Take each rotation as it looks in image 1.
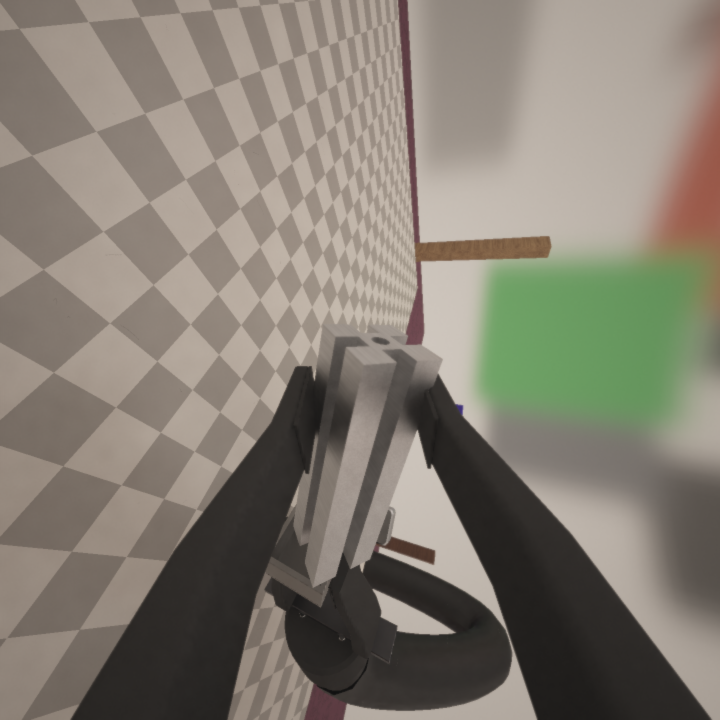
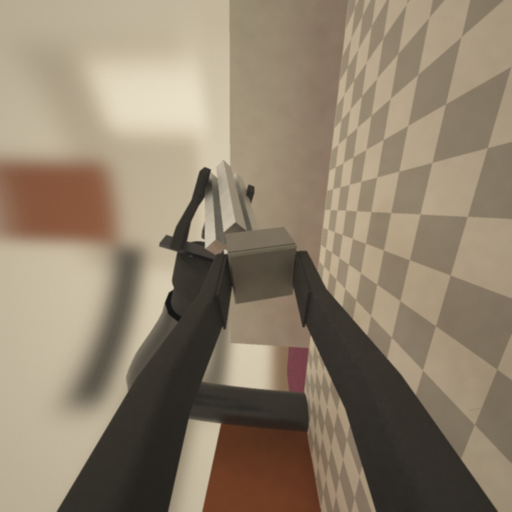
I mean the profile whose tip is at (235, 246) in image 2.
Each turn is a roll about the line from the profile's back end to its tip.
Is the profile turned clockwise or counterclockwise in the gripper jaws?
counterclockwise
